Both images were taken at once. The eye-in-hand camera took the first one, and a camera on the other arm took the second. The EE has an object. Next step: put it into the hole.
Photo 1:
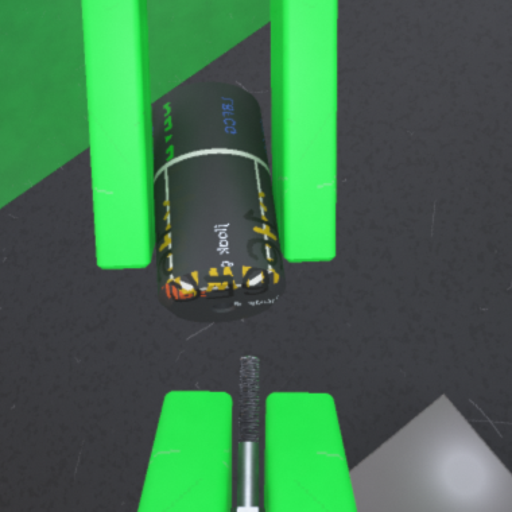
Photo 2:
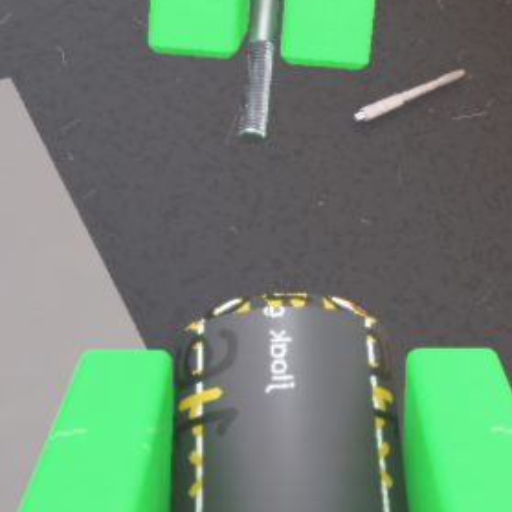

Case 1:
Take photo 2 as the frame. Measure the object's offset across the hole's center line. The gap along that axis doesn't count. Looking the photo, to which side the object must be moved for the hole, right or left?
Right
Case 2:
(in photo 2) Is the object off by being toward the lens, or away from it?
Toward the lens, 17 mm.
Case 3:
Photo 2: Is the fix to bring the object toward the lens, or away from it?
Away from the lens, 17 mm.
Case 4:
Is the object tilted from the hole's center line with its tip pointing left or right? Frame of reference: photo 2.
left
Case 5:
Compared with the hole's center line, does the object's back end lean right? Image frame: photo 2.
yes
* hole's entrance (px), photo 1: x=223, y=307
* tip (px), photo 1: x=249, y=358
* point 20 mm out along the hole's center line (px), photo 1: x=234, y=420
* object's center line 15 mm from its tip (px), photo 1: x=248, y=466
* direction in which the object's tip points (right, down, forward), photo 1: [0.01, -0.86, 0.51]
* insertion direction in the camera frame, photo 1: [-0.11, -0.86, 0.51]
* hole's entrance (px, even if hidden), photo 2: x=280, y=330
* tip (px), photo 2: x=251, y=137
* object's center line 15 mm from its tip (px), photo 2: x=263, y=26
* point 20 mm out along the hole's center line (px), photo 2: x=273, y=174
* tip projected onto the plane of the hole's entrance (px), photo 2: x=255, y=270
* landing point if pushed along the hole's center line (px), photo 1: x=239, y=267
